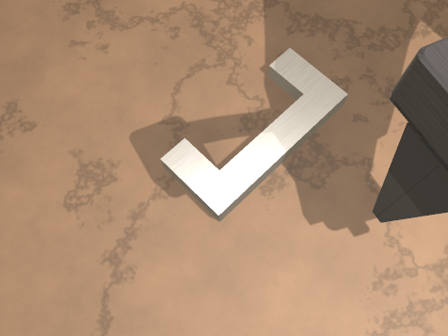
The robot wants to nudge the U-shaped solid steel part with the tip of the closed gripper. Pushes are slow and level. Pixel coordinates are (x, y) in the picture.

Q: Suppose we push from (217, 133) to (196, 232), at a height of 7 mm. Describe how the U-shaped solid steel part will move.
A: It slides, and turns counterclockwise by about 25° (seen from above).

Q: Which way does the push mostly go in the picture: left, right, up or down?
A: down
